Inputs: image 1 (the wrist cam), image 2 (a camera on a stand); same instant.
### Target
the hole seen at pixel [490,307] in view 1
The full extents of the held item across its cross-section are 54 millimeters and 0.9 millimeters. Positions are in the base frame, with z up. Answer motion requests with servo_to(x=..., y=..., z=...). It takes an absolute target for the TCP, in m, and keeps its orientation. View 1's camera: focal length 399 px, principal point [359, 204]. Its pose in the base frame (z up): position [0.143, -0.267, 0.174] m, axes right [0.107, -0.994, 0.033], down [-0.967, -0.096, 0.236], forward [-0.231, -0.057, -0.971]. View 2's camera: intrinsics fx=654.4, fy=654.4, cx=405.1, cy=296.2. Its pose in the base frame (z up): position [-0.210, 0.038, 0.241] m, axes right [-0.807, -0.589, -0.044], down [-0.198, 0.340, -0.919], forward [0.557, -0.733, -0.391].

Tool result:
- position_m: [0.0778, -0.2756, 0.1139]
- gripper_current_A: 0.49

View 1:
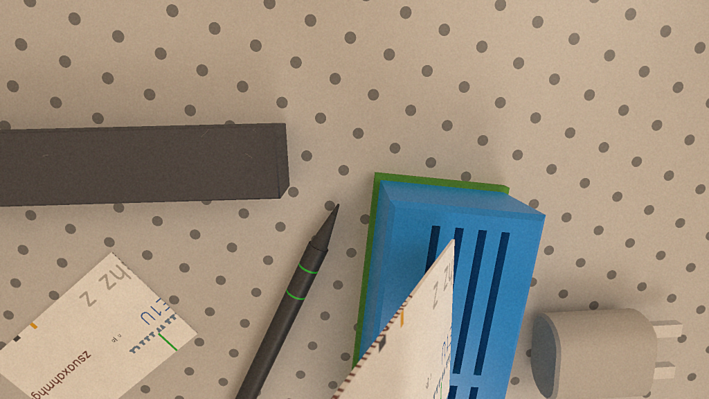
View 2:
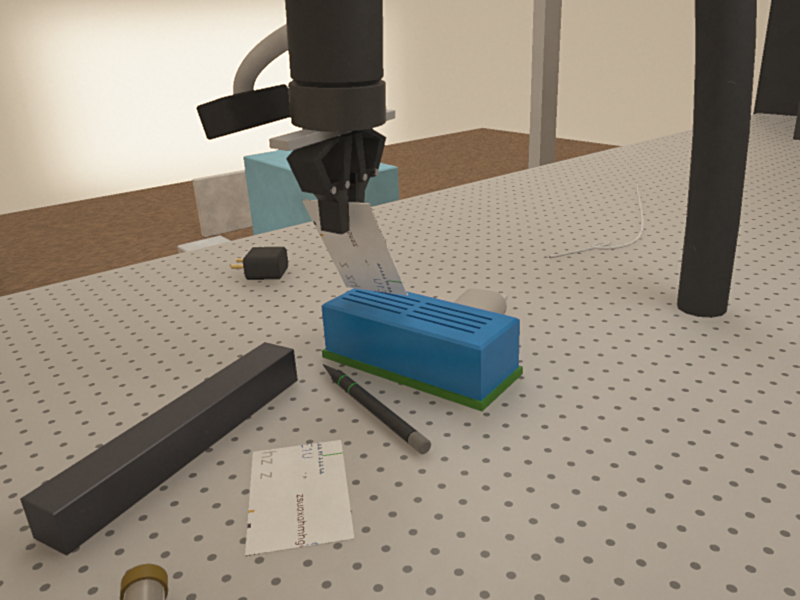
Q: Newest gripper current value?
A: 0.49 A
